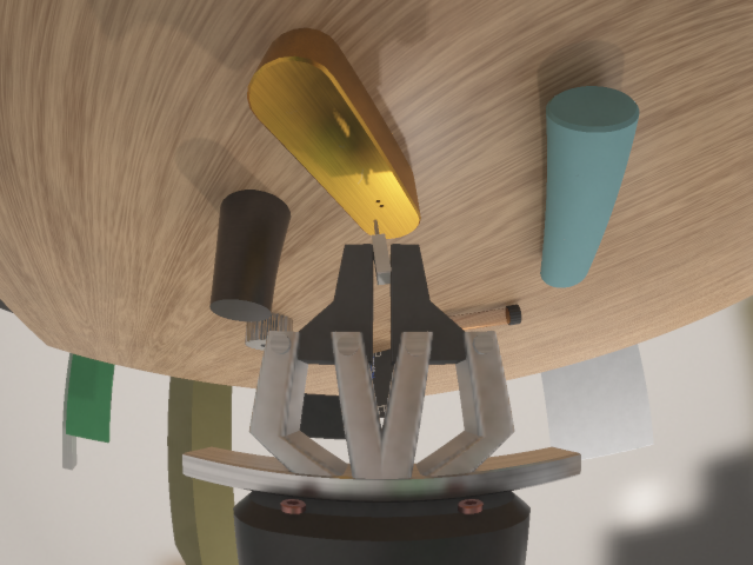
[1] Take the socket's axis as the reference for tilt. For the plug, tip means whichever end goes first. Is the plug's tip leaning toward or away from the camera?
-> It's leaning away from the camera.

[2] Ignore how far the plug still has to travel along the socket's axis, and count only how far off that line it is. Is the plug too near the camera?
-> Yes

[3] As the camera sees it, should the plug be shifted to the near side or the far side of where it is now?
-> the far side

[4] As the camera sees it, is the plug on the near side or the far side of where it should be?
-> the near side

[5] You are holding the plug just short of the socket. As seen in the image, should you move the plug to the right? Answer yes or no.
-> Yes

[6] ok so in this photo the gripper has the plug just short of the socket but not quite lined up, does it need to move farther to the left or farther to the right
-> farther to the right

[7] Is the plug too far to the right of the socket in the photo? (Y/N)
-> N

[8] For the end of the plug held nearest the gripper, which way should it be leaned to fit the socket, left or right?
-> left

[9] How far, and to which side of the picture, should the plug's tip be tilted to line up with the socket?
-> 4.1° to the right
